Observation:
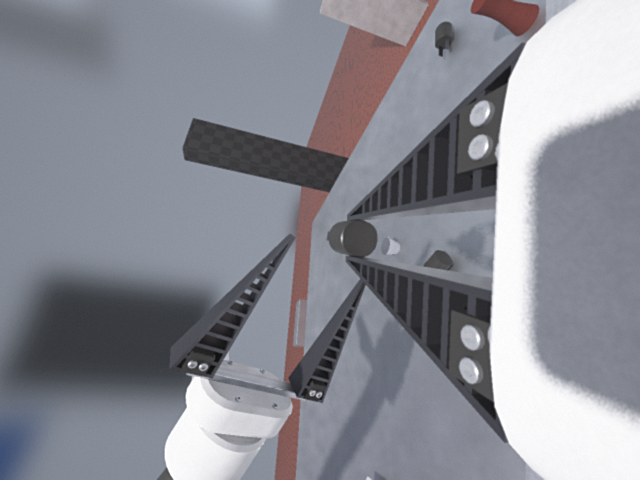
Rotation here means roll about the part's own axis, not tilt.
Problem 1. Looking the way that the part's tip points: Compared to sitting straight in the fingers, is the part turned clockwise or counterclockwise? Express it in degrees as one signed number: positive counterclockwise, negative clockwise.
-7.9
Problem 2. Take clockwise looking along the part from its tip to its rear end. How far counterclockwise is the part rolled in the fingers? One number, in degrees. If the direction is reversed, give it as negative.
+7.9
